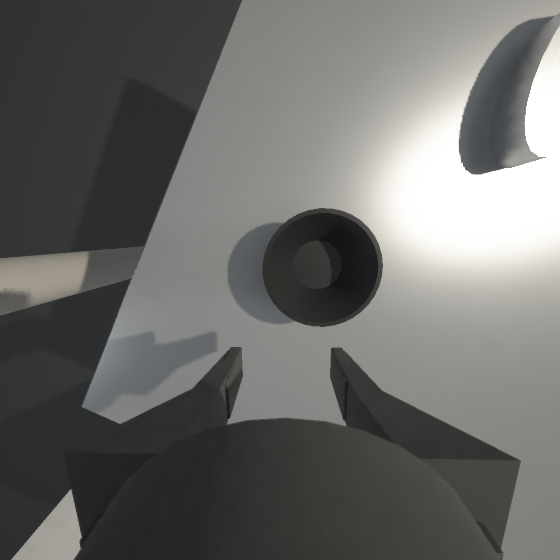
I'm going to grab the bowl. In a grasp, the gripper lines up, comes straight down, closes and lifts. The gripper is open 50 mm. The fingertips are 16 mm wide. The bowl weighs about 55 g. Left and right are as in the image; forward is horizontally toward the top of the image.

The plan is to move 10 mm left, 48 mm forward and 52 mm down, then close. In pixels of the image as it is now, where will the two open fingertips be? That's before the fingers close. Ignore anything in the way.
(240, 266) and (306, 266)

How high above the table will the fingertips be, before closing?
42 mm

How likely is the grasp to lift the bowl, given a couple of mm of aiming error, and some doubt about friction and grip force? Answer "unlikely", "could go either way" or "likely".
unlikely

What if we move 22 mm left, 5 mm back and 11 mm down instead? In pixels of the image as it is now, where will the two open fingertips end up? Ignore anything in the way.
(210, 359) and (290, 359)

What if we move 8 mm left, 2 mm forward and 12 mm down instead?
(233, 348) and (314, 348)
